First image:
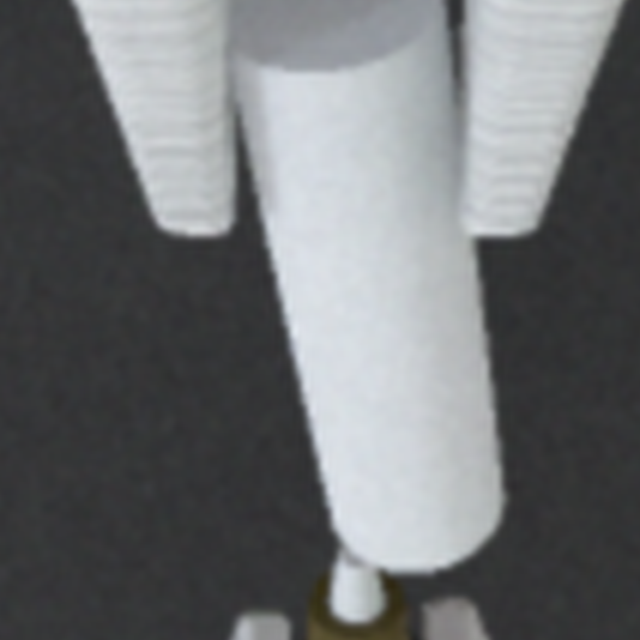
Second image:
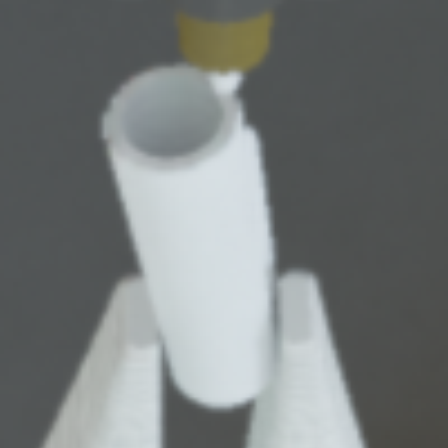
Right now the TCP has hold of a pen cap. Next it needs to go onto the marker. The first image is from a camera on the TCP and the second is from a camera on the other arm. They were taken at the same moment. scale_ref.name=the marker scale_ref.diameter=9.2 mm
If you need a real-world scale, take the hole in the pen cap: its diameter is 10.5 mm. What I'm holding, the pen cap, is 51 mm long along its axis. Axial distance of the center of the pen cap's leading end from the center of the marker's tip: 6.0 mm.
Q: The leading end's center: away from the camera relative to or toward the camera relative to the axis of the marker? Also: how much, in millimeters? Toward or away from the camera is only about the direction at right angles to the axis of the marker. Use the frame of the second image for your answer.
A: Away, 0.2 mm

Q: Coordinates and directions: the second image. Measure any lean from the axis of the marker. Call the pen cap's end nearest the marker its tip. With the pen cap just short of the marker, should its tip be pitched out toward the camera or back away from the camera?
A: Out toward the camera

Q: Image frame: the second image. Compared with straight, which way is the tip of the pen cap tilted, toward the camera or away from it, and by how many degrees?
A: Away from the camera, 3°

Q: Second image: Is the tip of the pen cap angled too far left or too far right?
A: Too far left

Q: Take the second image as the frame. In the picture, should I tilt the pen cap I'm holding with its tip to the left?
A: No

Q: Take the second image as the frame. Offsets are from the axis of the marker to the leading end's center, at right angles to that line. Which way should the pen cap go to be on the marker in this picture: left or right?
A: right
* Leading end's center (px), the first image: x=417, y=503
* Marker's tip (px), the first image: x=354, y=554
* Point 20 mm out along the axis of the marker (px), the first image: x=347, y=387
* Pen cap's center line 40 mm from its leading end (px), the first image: x=353, y=133
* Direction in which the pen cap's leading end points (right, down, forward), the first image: [0.12, 0.61, 0.78]
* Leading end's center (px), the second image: x=171, y=116
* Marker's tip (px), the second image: x=224, y=80
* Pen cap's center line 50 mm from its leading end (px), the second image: x=222, y=354
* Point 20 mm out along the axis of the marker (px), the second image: x=224, y=190
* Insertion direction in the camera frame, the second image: [0.00, -0.54, -0.84]
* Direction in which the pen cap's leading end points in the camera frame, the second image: [-0.10, -0.58, -0.81]
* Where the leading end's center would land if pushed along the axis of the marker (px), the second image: x=170, y=80
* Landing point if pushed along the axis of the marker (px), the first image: x=417, y=550
